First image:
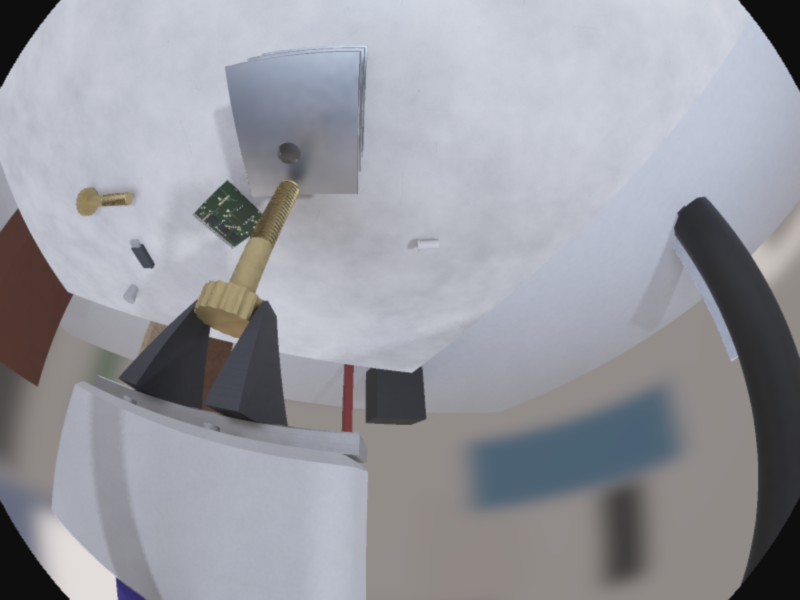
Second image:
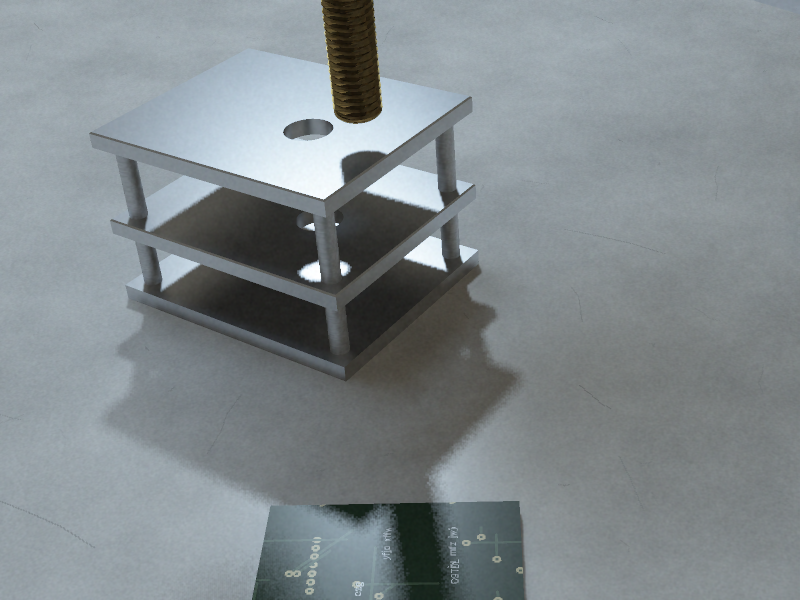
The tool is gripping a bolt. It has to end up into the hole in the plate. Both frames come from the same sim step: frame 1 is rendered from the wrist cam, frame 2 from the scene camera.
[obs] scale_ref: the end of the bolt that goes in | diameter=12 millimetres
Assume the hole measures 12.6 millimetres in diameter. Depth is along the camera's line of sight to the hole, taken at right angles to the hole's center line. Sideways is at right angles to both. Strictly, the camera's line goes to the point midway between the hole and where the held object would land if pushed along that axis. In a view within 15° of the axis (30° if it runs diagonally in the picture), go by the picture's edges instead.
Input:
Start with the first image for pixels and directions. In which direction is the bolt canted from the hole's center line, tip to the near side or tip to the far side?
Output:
Near side

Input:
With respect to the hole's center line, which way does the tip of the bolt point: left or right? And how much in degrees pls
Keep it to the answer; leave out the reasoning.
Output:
Right, 3°

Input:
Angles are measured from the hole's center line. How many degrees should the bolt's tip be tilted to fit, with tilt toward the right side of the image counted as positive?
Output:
-3°

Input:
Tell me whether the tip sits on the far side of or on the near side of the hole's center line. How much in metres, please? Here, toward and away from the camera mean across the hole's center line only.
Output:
Far side, 0.0133 m

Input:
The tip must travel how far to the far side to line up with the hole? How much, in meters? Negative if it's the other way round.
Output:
-0.0133
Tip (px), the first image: (289, 188)
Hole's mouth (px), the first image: (288, 153)
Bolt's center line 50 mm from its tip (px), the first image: (251, 265)
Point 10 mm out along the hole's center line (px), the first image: (283, 162)
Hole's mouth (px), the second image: (308, 129)
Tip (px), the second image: (358, 111)
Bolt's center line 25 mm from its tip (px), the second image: (348, 16)
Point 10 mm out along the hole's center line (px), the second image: (303, 92)
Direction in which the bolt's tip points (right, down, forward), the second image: [0.06, 0.74, 0.67]
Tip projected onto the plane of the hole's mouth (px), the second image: (361, 142)
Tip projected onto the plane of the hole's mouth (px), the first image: (293, 180)
